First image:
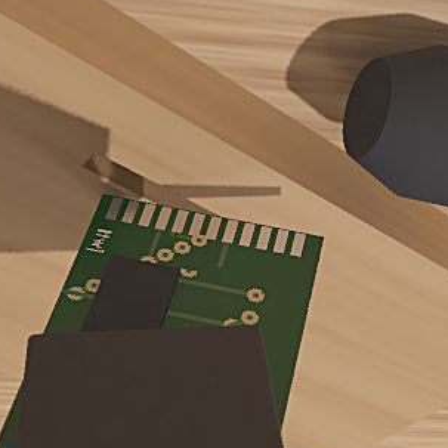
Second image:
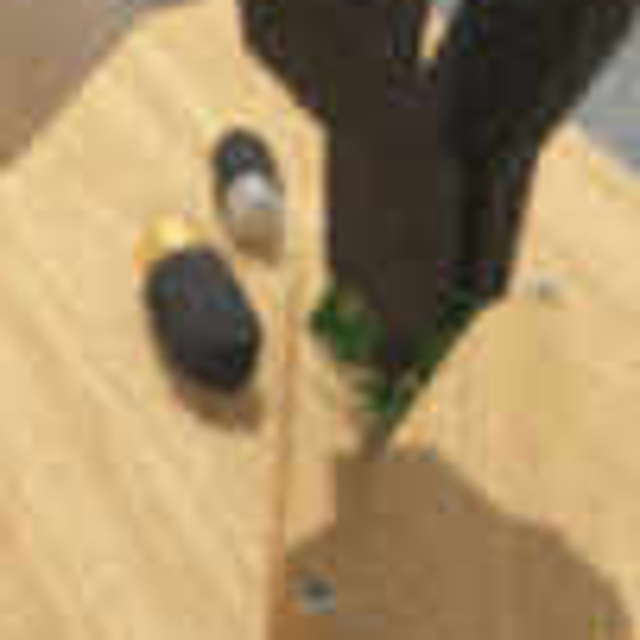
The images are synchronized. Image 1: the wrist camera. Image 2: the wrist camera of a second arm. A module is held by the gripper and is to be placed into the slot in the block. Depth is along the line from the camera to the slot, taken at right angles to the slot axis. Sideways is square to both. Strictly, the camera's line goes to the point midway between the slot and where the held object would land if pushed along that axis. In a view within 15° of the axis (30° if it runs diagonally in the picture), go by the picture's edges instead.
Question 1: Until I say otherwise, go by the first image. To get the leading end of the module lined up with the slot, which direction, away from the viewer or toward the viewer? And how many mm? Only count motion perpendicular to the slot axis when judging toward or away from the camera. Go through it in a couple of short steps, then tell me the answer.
The first image: leading end at (212, 218), slot at (183, 209)
The second image: leading end at (343, 384), slot at (360, 411)
Let g be the gap along the axis, d the offset away from the first image's camera, and s the offset to the right in the first image
s ≈ 3.4 mm
In the first image it looks 1.2 mm out along the axis: 0.76 g + 0.65 d - 0.01 s = 1.2
In the second image it looks -4.3 mm across the axis (right is positive): 0.6 d - 0.8 s = -4.3
Solving: g = 3.9 mm, d = -2.6 mm
So: Away, 2.6 mm

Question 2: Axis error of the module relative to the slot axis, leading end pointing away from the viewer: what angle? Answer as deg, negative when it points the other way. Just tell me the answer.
5

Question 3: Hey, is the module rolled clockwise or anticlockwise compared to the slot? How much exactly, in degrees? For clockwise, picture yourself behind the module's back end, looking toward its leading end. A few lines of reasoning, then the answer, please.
Across its leading end, its midline runs from (103, 197) to (323, 240)
Matched to the slot, that would run from (125, 149) to (291, 281)
So it's rolled about 39° anticlockwise
So: Anticlockwise, 39°

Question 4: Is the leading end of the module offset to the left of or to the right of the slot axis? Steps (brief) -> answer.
Leading end at (212, 218), slot at (183, 209)
Gap along the axis ≈ 4.0 mm
Pushed straight in, it lands at (210, 193)
Its miss has a component of 27.7 px to the right
Scale that way ≈ 8.21 px/mm
Offset = 27.7 / 8.21 = 3.4 mm
So: Right

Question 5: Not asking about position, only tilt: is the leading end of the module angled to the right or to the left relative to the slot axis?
Right

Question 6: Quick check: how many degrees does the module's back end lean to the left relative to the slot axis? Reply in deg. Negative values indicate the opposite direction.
17
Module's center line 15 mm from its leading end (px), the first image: (181, 314)
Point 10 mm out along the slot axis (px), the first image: (187, 274)
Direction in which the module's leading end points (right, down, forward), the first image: [0.22, -0.75, 0.62]
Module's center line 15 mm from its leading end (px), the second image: (379, 330)
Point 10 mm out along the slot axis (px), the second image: (377, 364)
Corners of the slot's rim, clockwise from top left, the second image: (352, 367), (368, 371), (368, 459), (352, 455)
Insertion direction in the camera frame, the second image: [-0.16, 0.82, 0.55]
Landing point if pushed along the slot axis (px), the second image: (337, 403)

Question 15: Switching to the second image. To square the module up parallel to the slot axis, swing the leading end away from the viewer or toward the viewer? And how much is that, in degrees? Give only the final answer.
Toward, 14°

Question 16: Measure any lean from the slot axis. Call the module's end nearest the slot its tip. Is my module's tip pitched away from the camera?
Yes.
